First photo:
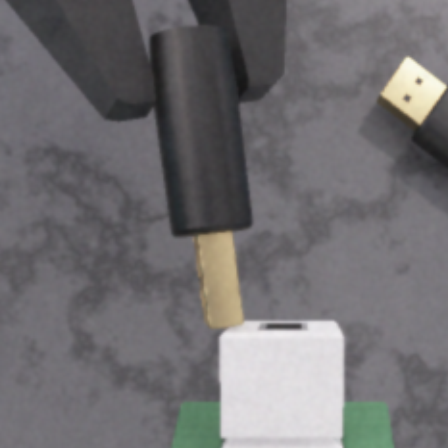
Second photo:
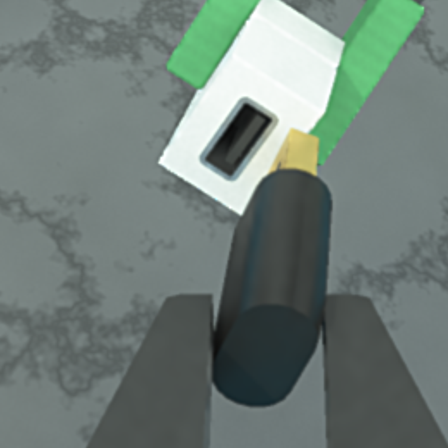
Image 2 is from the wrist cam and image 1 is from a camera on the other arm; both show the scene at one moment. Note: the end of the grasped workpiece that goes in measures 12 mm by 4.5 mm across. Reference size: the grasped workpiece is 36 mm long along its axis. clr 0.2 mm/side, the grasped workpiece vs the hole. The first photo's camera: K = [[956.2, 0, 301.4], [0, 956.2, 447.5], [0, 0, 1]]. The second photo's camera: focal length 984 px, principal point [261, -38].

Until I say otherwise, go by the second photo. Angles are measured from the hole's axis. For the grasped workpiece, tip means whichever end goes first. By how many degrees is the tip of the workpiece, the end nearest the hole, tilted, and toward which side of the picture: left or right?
6° to the left
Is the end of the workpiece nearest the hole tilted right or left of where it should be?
left
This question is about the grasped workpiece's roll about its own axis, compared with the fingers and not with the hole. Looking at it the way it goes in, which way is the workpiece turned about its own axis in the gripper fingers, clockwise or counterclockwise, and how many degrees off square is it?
22° clockwise
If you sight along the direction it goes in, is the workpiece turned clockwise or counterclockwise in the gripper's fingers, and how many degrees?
Clockwise, 22 degrees
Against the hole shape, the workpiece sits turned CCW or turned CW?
CCW
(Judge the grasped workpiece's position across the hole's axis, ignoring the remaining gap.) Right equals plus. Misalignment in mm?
8.1 mm
